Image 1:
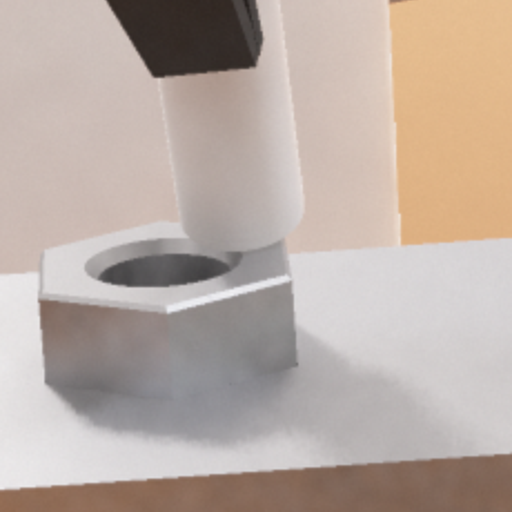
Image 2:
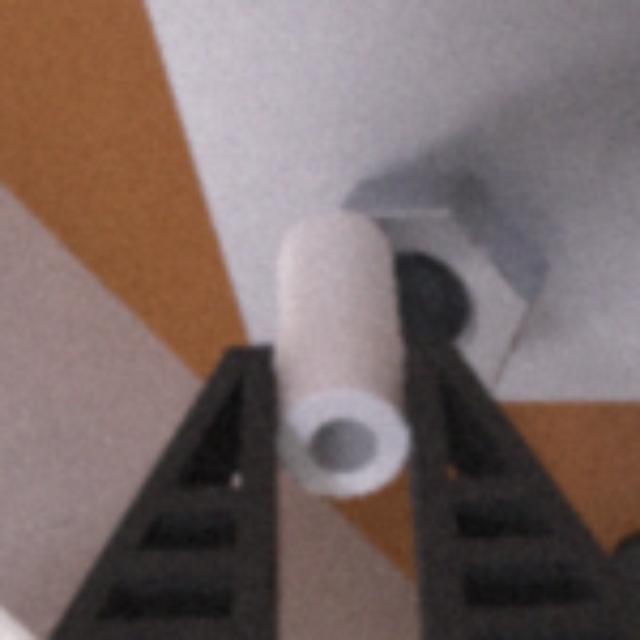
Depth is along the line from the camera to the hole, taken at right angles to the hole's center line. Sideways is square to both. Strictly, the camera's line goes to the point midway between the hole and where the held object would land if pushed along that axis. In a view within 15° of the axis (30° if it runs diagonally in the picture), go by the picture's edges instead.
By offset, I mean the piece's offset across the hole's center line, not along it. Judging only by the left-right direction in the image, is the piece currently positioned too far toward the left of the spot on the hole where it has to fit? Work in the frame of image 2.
Yes

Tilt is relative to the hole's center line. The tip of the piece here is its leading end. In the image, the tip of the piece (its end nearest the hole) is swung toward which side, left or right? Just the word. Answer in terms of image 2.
left

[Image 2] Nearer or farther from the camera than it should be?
nearer

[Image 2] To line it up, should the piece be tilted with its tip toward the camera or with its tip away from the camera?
Tilt it 11.7° with its tip toward the camera.
